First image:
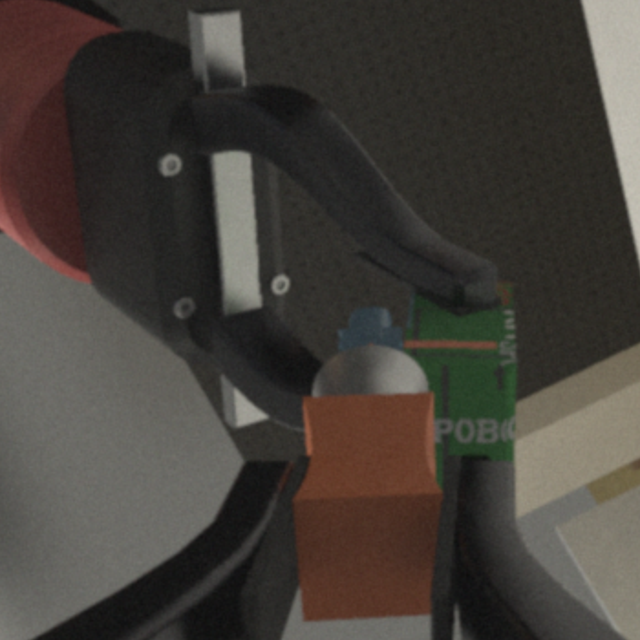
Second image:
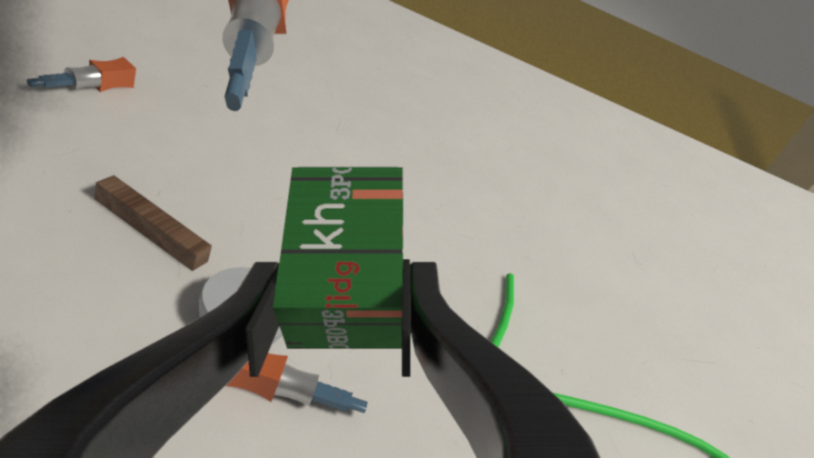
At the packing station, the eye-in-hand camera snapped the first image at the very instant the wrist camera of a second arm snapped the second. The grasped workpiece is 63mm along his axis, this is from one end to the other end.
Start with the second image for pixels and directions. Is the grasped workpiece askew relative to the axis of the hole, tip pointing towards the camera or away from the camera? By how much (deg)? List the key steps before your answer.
Tip at (232, 102)
30 mm back along its center line: (251, 30)
If it were straight, that would be at (250, 23)
The difference has a component of 6.7 px away from the camera
At about 3.06 px/mm, that's 6.7 / 3.06 = 2.2 mm
Its back end leans asin(2.2 / 30) = 4° that way, so its tip points towards the camera
Answer: 4 deg towards
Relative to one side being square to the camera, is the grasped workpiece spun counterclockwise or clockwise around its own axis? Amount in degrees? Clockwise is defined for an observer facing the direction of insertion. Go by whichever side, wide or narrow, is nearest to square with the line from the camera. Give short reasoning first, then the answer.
Across its tip, its midline runs from (225, 102) to (240, 102)
Square to the camera, that would run from (225, 100) to (240, 104)
So it's rolled about 21° clockwise
Answer: 21 deg clockwise
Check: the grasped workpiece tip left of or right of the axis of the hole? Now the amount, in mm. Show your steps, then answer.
Tip at (232, 102), hole at (371, 195)
Gap along the axis ≈ 16.3 mm
Pushed straight in, it lands at (221, 152)
Its miss has a component of 154.1 px left
Scale that way ≈ 4.35 px/mm
Offset = 154.1 / 4.35 = 35.4 mm
Answer: 35.4 mm left
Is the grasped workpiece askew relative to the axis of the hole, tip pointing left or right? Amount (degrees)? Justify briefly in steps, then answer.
Tip at (232, 102)
30 mm back along its center line: (251, 30)
If it were straight, that would be at (250, 23)
The difference has a component of 1.6 px right
At about 3.88 px/mm, that's 1.6 / 3.88 = 0.4 mm
Its back end leans asin(0.4 / 30) = 1° that way, so its tip points left
Answer: 1 deg left
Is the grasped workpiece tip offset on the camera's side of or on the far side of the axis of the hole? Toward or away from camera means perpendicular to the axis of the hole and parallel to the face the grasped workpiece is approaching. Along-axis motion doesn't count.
Camera's side
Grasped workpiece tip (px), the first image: (370, 318)
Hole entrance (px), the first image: (474, 464)
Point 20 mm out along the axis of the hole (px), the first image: (474, 528)
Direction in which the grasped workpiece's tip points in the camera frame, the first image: [-0.11, -0.45, 0.89]
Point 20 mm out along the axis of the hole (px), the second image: (374, 135)
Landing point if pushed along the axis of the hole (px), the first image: (378, 277)
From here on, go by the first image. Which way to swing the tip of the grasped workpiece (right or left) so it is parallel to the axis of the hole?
Right
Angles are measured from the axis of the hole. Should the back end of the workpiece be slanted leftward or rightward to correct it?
It should be slanted leftward.
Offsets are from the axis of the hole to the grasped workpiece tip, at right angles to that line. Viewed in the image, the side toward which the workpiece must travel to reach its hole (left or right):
Right
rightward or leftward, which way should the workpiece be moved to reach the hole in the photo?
rightward
